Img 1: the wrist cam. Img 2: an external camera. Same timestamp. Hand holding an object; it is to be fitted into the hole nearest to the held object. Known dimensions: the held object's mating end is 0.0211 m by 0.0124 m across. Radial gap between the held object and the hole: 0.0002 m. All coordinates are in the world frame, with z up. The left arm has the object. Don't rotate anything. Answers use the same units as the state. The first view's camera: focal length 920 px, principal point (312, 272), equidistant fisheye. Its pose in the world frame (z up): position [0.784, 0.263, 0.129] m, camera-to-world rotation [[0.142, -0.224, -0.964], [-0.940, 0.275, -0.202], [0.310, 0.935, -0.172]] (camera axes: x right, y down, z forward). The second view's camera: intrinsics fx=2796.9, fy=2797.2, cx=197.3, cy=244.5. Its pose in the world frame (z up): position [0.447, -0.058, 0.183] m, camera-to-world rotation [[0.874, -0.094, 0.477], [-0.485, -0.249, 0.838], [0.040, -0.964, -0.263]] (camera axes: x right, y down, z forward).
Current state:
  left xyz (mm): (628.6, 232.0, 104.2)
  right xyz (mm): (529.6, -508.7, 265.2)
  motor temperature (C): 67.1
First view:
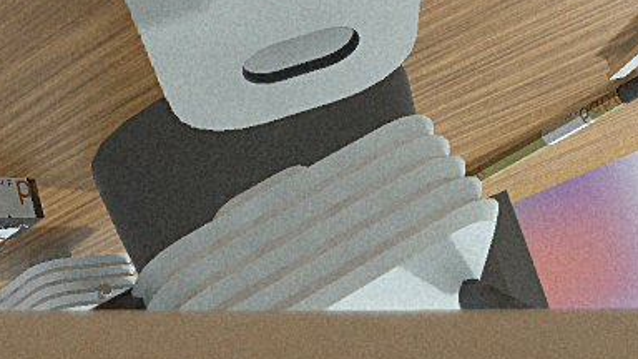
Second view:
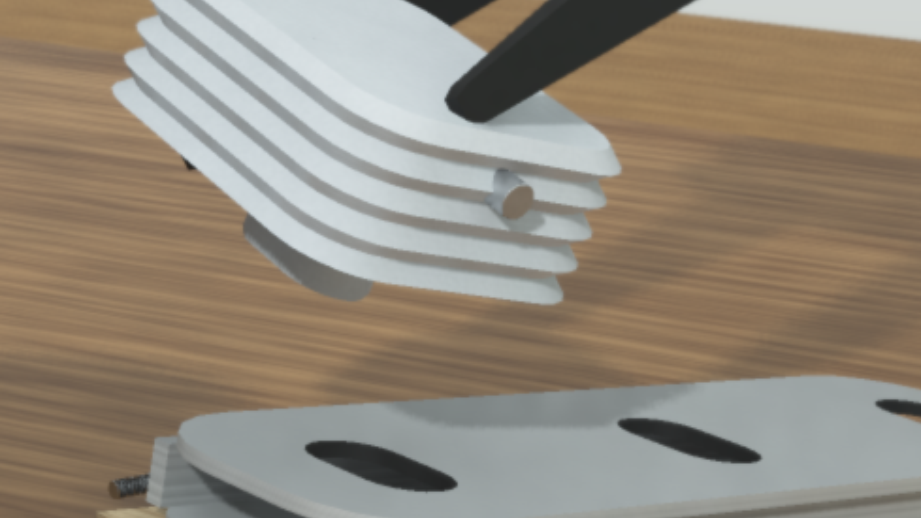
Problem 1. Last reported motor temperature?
67.1 C
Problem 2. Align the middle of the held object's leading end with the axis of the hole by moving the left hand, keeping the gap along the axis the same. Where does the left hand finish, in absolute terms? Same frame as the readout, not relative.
(635.6, 218.1, 103.6)
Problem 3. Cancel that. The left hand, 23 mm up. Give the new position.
(628.6, 232.0, 127.2)
